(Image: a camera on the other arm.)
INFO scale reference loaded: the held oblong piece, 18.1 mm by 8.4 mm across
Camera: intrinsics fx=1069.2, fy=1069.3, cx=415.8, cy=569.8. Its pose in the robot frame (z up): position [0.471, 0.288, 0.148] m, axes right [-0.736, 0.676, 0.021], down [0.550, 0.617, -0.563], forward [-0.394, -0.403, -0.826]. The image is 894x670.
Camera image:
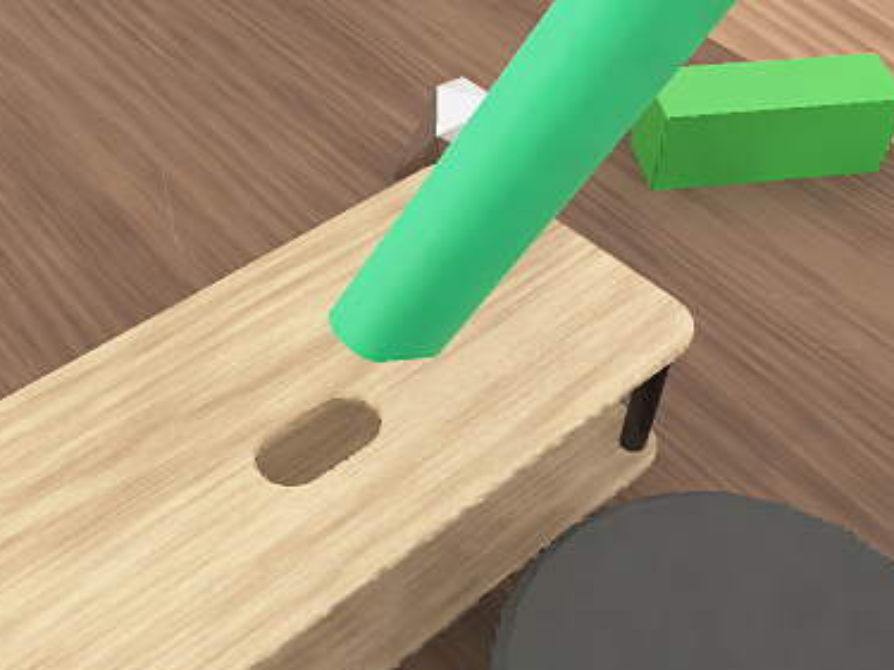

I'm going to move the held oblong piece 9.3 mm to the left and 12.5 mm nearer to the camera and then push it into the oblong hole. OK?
Not yet. That move goes the wrong way. Swing the held oblong piece's tail end 34 deg to the left and 7 deg nearer to the camera, pivoting on its lower end. Shift the held oblong piece 9.3 mm to the left and 12.5 mm further from the camera. Then push it straight in.
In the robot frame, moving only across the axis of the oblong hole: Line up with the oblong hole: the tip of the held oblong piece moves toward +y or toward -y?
-y
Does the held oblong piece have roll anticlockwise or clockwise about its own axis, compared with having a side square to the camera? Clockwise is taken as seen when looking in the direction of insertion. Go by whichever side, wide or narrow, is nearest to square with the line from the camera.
Clockwise
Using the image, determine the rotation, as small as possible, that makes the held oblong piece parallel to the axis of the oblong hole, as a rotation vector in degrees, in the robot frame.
[16, 31, 0]
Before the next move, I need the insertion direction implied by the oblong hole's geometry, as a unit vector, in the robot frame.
[0.00, 0.00, -1.00]
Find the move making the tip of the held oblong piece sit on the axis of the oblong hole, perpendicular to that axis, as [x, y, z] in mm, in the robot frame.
[-0.6, -15.6, 0.0]
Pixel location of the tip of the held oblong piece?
(387,332)
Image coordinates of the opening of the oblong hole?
(318,437)
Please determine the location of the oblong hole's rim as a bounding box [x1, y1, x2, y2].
[255, 394, 380, 483]
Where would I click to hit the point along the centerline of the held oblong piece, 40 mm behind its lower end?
(628,25)
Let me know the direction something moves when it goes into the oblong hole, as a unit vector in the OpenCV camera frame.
[-0.02, 0.56, 0.83]
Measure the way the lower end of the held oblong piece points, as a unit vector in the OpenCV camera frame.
[-0.57, 0.57, 0.59]
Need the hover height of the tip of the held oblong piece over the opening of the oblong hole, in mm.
31.7 mm
